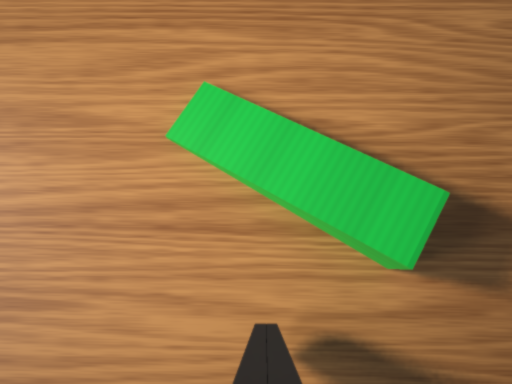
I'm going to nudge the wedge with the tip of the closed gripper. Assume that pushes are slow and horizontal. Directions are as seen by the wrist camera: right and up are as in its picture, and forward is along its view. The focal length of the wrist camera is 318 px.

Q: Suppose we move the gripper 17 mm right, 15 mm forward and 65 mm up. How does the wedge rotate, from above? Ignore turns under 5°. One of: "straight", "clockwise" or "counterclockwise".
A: clockwise

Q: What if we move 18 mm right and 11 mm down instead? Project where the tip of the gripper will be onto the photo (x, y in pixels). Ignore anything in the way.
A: (315, 366)
